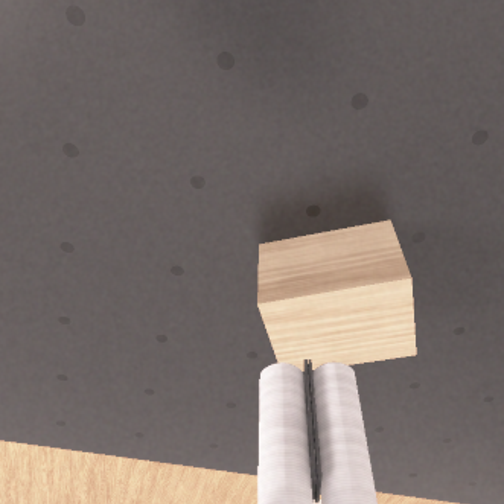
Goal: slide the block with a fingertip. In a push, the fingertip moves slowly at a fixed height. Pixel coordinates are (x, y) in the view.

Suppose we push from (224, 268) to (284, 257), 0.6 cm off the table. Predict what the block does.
It slides, and turns clockwise by about 20° (seen from above).
